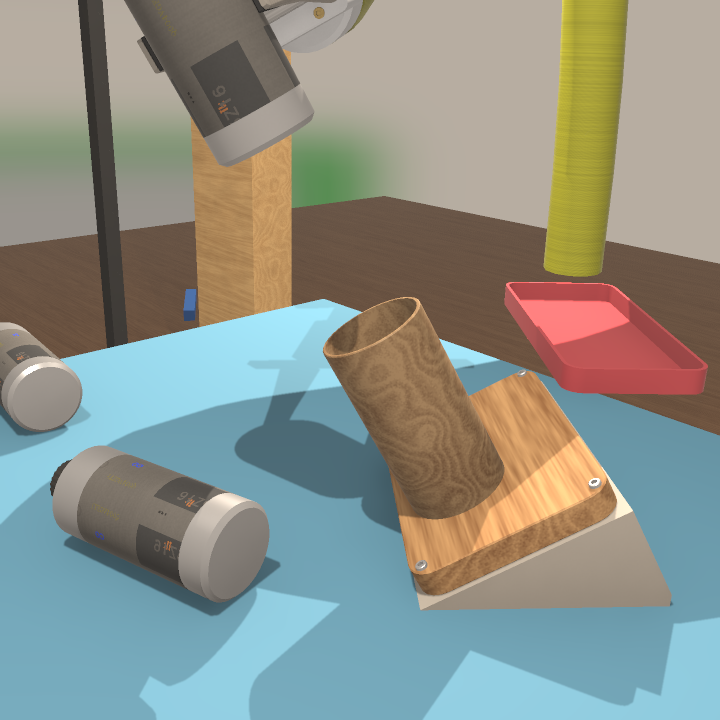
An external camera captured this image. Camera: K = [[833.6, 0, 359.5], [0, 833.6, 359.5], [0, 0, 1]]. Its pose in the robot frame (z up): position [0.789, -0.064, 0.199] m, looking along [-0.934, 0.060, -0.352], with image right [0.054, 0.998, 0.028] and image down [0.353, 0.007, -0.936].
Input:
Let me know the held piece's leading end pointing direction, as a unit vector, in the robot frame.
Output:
[0.00, 0.49, -0.87]
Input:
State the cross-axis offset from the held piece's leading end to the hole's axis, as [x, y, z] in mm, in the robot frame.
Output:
[-0.4, 0.3, 0.2]
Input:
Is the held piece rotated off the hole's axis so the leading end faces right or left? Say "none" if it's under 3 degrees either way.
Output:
none
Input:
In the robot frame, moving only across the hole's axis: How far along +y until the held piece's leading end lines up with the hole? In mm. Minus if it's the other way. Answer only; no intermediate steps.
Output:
0.3
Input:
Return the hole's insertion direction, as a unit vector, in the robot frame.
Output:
[0.00, 0.49, -0.87]
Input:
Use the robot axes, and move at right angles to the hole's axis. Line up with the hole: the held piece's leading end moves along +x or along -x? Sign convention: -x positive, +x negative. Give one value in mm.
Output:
0.4
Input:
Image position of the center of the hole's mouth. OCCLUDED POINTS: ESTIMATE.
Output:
(370, 325)
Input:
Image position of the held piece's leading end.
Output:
(269, 142)
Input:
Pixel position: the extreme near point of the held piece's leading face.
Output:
(271, 146)
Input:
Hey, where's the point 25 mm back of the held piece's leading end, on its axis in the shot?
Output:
(233, 77)
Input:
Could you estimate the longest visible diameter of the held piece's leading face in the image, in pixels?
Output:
98
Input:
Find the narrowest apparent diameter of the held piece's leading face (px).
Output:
8
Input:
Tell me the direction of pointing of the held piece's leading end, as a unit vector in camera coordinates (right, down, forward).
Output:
[0.46, 0.82, 0.34]
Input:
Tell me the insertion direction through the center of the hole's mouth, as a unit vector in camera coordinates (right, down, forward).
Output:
[0.46, 0.82, 0.34]
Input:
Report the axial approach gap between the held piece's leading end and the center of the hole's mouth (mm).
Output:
79.4
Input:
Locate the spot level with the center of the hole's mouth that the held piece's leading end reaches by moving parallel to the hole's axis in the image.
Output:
(369, 326)
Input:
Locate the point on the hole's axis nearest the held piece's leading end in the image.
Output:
(270, 142)
